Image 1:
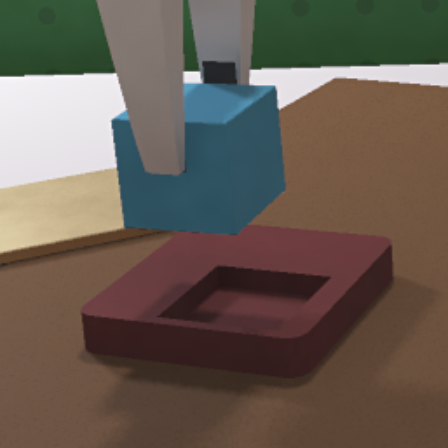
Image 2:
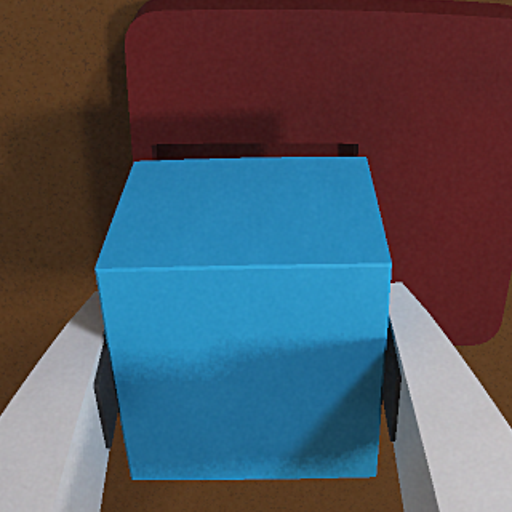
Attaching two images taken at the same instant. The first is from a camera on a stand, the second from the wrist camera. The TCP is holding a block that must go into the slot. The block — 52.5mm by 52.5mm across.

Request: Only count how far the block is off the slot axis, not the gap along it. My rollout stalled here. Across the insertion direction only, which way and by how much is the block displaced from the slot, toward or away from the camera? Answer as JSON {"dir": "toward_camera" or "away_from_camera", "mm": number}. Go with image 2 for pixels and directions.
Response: {"dir": "toward_camera", "mm": 15.5}
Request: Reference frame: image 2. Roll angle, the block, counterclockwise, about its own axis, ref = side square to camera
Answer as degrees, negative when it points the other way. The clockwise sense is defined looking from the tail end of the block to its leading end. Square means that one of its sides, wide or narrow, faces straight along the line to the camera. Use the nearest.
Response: +4
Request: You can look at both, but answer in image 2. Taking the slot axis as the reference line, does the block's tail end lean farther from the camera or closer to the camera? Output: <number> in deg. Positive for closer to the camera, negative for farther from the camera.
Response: +1
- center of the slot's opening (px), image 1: (246, 296)
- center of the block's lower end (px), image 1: (207, 208)
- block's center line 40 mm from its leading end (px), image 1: (197, 121)
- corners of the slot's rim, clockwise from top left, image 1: (156, 317), (217, 265), (331, 276), (278, 331)
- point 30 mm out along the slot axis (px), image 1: (241, 232)
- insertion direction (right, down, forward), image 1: [0.05, 0.97, 0.24]
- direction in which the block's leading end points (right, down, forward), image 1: [0.07, 0.96, 0.25]
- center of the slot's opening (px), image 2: (255, 233)
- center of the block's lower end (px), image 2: (253, 257)
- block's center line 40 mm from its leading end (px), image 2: (248, 356)
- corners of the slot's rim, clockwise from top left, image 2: (151, 144), (358, 143), (347, 314), (164, 315)
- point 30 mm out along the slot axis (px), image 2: (255, 289)
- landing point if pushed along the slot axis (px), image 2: (254, 185)
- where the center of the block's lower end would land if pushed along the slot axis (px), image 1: (214, 293)
